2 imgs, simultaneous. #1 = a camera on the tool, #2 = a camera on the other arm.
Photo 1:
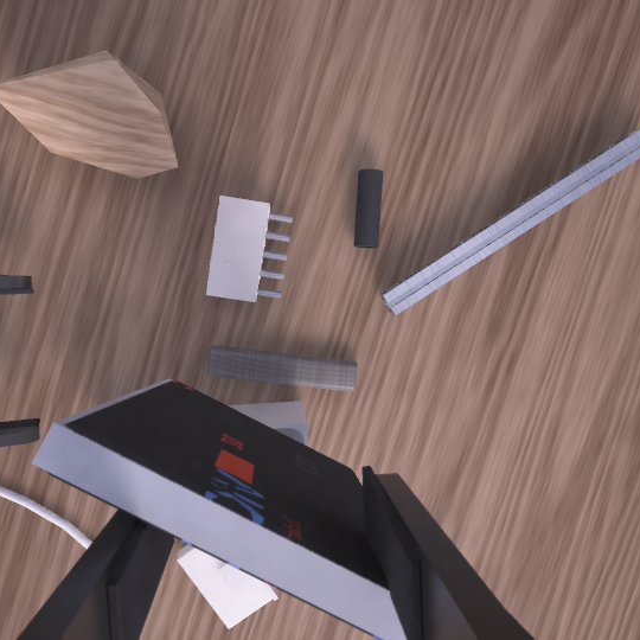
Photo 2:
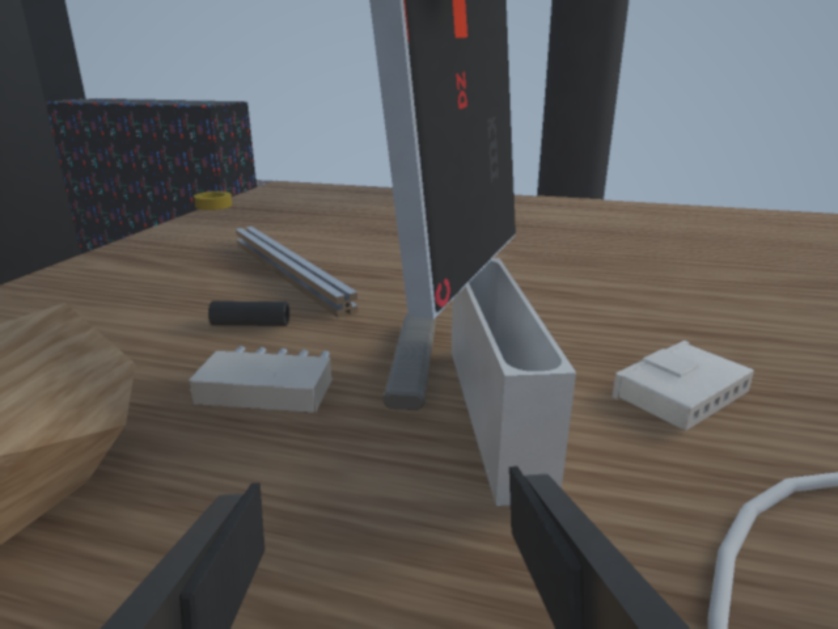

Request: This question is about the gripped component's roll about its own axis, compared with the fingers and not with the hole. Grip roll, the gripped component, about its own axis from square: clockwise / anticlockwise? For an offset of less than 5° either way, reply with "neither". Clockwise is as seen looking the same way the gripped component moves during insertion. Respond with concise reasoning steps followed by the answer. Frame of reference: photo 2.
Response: Across its leading end, its midline runs from [459, 268] to [481, 269]
Square in the fingers, that would run from [458, 270] to [482, 267]
So it's rolled about 30° clockwise
Answer: clockwise

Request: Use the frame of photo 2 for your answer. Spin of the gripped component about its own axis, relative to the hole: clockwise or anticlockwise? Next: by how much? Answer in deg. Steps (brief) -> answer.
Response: Across its leading end, its midline runs from [459, 268] to [481, 269]
Matched to the hole, that would run from [458, 270] to [482, 267]
So it's rolled about 30° clockwise
Answer: clockwise, 30°

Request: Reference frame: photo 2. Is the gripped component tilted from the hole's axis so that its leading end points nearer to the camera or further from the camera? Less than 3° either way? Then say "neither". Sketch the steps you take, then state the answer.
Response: If it were straight, the gripped component would be seen about 71° from end-on
It's seen about 70° from end-on
Its rear end leans 71 - 70 = 1° nearer to the camera, so its leading end points further from the camera
Answer: neither

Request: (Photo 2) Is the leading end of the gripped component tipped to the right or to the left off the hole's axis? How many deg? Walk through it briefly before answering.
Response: Leading end at [470, 269]
50 mm back along its center line: [458, 109]
If it were straight, that would be at [476, 108]
The difference has a component of 18.1 px to the left
At about 3.41 px/mm, that's 18.1 / 3.41 = 5.3 mm
Its rear end leans asin(5.3 / 50) = 6° that way, so its leading end points to the right
Answer: right, 6°

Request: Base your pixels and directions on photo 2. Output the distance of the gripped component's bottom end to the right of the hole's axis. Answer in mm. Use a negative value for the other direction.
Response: -10.1

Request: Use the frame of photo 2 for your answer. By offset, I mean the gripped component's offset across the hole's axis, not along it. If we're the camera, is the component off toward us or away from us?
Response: away from us

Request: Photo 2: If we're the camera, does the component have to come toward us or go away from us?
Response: toward us
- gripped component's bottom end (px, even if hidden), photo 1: [258, 435]
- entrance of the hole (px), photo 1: [194, 452]
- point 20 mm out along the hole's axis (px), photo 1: [186, 471]
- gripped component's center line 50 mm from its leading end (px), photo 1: [254, 468]
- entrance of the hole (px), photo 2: [501, 303]
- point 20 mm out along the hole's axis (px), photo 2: [505, 237]
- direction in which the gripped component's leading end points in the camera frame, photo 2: [0.11, 0.91, 0.40]
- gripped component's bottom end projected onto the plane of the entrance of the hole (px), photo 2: [470, 276]
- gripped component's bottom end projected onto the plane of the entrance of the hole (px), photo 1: [258, 434]
